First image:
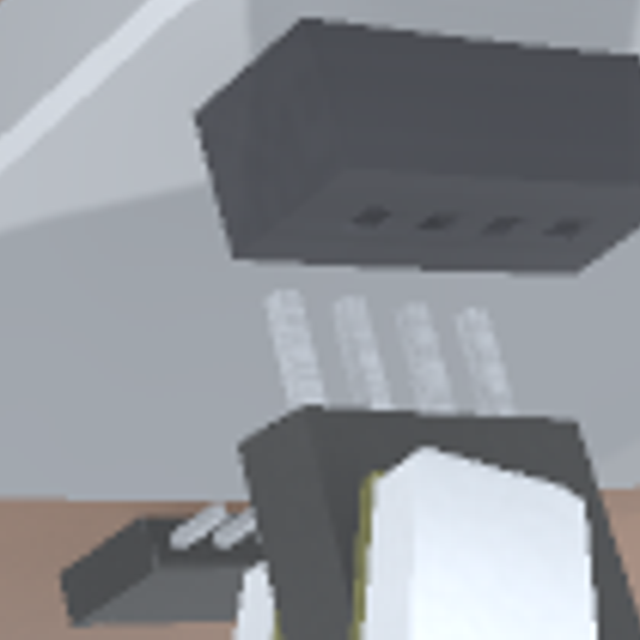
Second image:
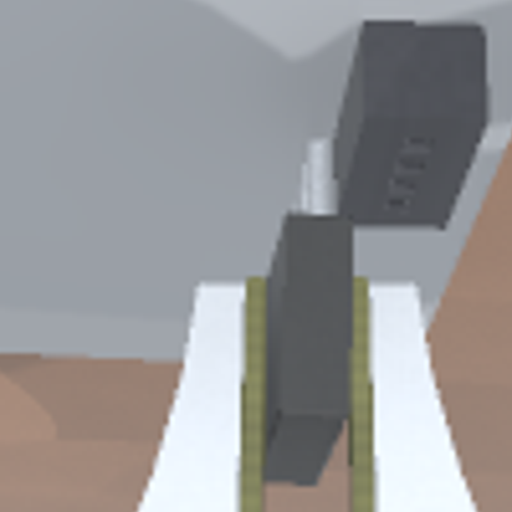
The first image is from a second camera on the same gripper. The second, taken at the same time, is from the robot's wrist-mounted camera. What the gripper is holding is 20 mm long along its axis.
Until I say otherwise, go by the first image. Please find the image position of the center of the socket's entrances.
(471, 226)

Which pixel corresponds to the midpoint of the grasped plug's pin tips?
(378, 305)

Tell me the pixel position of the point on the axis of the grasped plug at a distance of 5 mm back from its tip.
(405, 405)

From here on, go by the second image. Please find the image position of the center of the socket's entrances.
(407, 176)

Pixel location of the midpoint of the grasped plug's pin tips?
(307, 178)

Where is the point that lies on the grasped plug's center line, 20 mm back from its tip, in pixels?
(299, 449)

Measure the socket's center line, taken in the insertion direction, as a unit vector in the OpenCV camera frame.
[0.00, -0.82, 0.58]

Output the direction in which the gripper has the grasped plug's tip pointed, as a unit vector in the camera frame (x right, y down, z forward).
[0.03, -0.79, 0.61]

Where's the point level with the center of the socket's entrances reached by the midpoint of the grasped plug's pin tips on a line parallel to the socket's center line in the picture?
(307, 172)

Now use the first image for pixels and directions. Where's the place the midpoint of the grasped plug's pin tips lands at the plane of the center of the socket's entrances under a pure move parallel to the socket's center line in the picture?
(376, 298)

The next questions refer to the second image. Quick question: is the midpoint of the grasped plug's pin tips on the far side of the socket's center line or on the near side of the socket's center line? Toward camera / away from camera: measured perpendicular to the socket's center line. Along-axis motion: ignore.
near side

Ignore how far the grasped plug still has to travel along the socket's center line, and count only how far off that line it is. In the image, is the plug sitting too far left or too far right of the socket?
Left

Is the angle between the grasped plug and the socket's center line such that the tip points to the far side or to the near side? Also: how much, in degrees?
far side, 3 degrees

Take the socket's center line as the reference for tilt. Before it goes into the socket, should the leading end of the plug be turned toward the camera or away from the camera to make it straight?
toward

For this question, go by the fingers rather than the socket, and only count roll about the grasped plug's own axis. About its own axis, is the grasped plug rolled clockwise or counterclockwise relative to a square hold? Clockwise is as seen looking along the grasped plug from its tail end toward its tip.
clockwise

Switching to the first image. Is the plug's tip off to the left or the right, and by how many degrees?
The right, 3°

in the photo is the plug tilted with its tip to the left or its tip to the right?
right
